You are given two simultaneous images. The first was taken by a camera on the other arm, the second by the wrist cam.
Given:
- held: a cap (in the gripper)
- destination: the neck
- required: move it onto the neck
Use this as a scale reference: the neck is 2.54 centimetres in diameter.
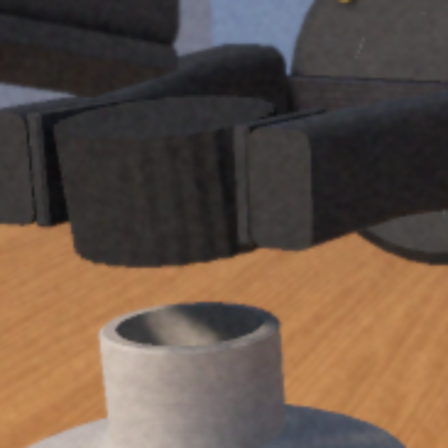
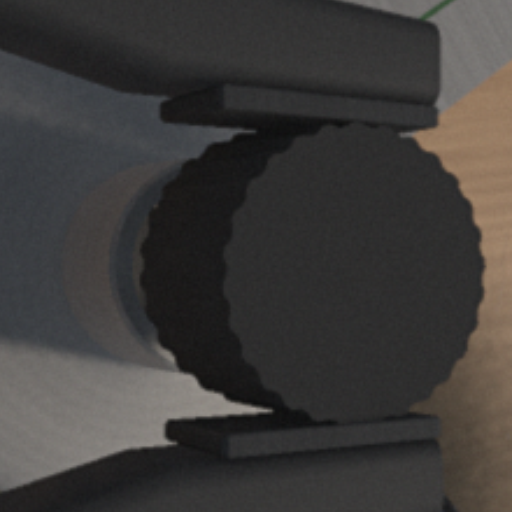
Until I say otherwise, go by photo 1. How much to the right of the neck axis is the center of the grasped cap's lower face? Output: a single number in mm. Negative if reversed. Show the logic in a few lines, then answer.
Leading end at (182, 237), neck at (190, 324)
Gap along the axis ≈ 12.6 mm
Pushed straight on, it lands at (190, 324)
Its miss has a component of 0.3 px left
Scale that way ≈ 7.17 px/mm
Offset = 0.3 / 7.17 = 0.0 mm
So: 0.0
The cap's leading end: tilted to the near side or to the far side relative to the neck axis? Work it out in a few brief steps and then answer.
Leading end at (182, 237)
10 mm back along its center line: (172, 165)
If it were straight, that would be at (176, 164)
The difference has a component of 0.5 px to the near side
At about 1.23 px/mm, that's 0.5 / 1.23 = 0.4 mm
Its rear end leans asin(0.4 / 10) = 2° that way, so its leading end points to the far side
So: far side
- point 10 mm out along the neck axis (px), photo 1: (184, 255)
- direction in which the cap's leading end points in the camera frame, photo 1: [0.06, 0.91, 0.41]
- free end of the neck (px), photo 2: (226, 267)
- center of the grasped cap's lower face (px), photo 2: (277, 269)
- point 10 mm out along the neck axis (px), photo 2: (265, 268)
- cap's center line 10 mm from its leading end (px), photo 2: (328, 272)
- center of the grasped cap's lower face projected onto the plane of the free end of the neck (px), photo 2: (225, 268)
